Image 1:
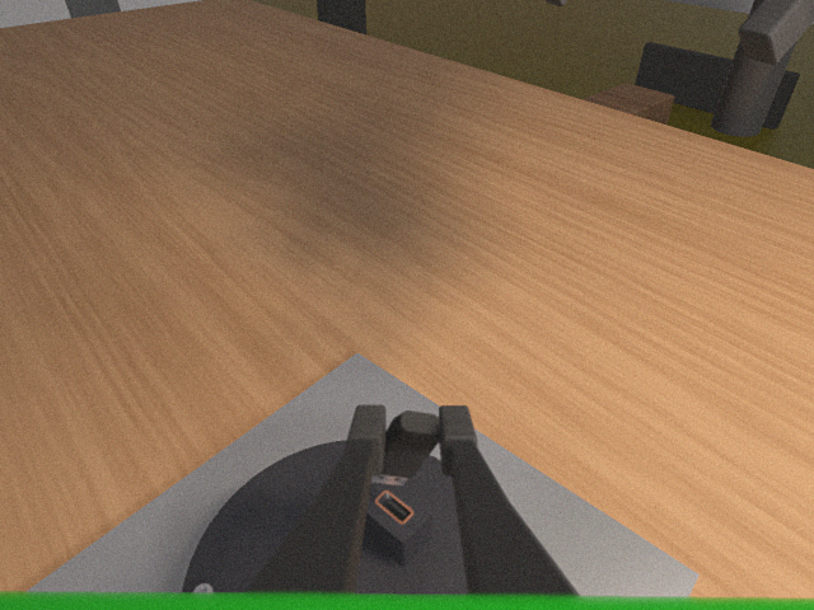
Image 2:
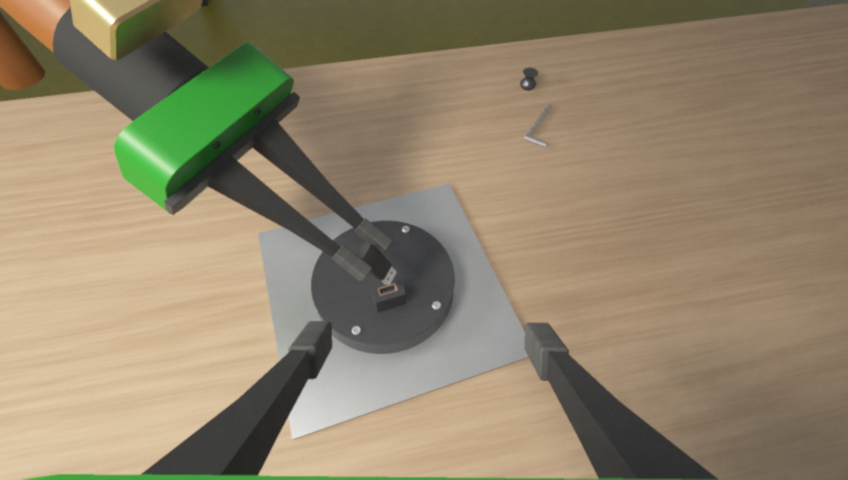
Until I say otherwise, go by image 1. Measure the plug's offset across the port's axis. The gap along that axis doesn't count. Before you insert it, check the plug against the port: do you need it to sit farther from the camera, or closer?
Closer
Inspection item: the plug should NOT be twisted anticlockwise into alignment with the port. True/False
True
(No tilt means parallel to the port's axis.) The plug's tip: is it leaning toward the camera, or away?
away
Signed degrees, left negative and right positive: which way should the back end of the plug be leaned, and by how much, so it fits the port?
-13°
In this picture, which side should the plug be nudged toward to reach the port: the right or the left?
It should be nudged toward the right.
